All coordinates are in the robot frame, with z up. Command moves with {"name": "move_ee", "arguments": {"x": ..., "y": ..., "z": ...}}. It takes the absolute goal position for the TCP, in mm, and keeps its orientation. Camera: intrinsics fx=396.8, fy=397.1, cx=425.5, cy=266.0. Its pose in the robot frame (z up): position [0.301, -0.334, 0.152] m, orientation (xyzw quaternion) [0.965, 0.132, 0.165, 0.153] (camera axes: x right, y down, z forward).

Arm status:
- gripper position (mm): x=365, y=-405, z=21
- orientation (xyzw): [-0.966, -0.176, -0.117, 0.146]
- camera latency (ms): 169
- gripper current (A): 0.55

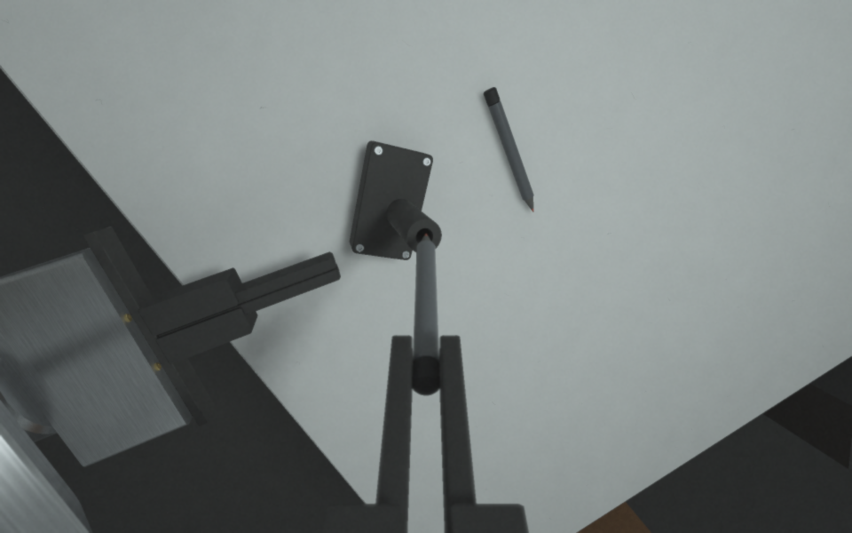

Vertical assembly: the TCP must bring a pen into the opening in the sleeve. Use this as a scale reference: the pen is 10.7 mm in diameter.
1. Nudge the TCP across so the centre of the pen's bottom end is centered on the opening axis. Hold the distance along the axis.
{"name": "move_ee", "arguments": {"x": 367, "y": -408, "z": 21}}
